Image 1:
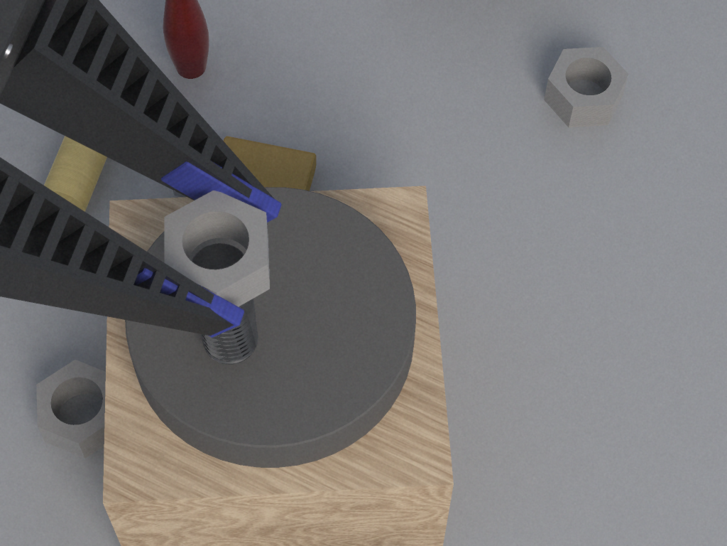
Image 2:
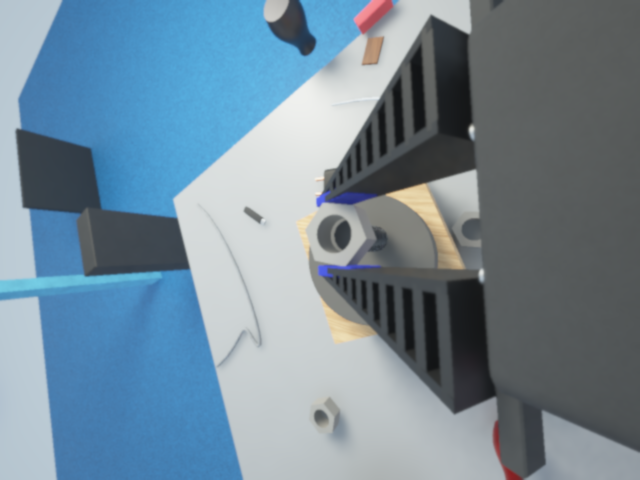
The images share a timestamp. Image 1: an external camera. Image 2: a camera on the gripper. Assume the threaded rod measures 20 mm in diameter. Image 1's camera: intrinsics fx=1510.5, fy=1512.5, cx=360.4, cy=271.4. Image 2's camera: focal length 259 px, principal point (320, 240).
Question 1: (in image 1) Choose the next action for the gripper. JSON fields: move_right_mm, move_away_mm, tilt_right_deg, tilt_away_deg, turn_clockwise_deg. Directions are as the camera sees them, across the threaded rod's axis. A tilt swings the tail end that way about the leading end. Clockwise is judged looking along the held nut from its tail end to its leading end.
{"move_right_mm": -0.3, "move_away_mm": 0.2, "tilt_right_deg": -1, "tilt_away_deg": 0, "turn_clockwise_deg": 0}
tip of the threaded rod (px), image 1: (218, 268)
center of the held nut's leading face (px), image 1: (219, 266)
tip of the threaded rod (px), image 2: (348, 235)
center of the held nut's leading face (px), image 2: (346, 235)
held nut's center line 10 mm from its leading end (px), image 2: (339, 234)
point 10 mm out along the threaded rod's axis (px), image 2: (341, 234)
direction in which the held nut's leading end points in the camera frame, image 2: [0.50, 0.03, 0.87]
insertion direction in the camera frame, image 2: [0.49, 0.03, 0.87]
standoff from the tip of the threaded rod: 1.7 mm
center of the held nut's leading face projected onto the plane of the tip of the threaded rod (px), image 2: (347, 235)
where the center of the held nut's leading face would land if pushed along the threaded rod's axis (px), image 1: (219, 268)

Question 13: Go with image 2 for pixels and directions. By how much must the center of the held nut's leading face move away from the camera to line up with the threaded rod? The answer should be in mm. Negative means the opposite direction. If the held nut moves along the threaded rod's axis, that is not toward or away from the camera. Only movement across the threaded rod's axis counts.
-0.3

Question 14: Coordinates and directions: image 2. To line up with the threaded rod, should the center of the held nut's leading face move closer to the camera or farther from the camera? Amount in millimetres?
0.3 mm closer
